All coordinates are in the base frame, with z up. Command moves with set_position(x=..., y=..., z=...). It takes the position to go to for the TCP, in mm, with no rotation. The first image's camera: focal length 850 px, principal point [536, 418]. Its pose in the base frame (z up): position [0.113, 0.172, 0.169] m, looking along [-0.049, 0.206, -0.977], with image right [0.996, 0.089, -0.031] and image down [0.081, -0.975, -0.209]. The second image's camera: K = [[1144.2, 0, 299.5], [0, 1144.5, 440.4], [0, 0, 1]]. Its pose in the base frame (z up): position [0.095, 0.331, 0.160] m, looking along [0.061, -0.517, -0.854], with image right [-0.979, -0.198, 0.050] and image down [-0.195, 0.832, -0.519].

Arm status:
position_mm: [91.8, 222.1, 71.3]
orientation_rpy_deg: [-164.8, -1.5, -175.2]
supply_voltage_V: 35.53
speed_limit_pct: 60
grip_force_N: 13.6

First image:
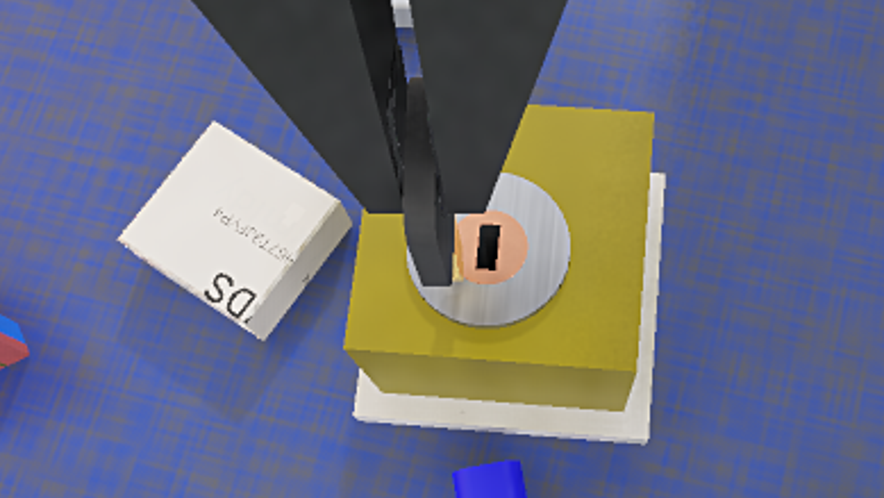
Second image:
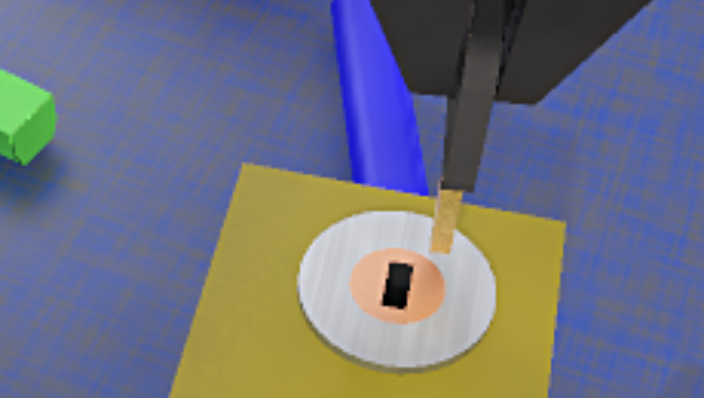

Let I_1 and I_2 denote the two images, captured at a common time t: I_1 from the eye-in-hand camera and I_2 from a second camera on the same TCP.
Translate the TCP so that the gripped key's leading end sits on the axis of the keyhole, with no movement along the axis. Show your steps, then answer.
Now at [91.8, 222.1, 71.3]
Move by [4.6, 6.1, 0.0]
x: 91.8 + 4.6 = 96.4
y: 222.1 + 6.1 = 228.2
z: 71.3 + 0.0 = 71.3
Answer: set_position(x=96.4, y=228.2, z=71.3)
